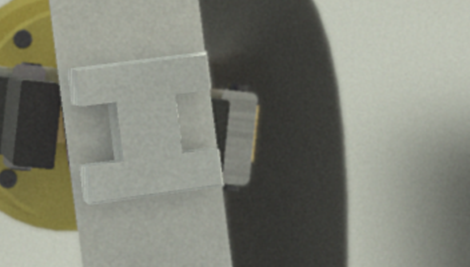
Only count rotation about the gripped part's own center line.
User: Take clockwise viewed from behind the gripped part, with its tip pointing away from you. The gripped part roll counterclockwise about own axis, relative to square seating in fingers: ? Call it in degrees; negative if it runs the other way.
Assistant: -13
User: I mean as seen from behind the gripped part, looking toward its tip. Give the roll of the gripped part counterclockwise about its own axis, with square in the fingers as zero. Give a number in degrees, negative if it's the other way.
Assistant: -13
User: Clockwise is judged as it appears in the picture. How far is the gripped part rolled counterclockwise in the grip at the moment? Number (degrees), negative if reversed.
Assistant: 13
